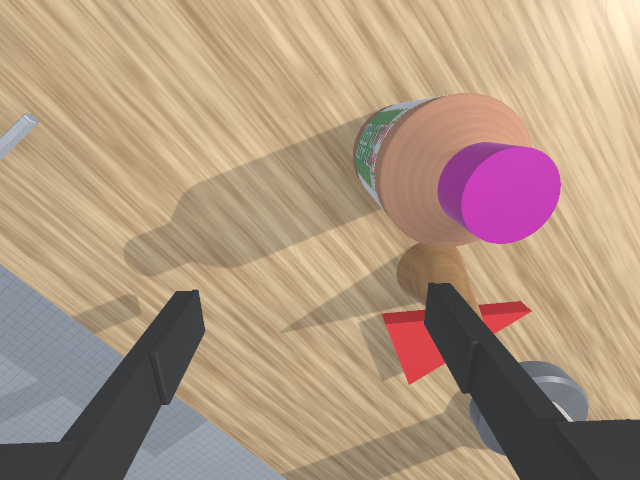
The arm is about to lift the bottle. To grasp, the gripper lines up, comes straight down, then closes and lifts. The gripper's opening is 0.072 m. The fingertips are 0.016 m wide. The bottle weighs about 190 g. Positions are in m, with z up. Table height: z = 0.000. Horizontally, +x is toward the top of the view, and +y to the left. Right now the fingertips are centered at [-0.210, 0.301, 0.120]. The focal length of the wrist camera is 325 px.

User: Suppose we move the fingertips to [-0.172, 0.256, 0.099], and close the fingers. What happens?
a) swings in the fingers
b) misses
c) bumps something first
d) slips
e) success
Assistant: e

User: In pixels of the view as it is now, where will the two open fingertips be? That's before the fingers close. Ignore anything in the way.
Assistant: [340, 177] and [547, 172]

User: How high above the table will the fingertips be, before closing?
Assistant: 0.099 m
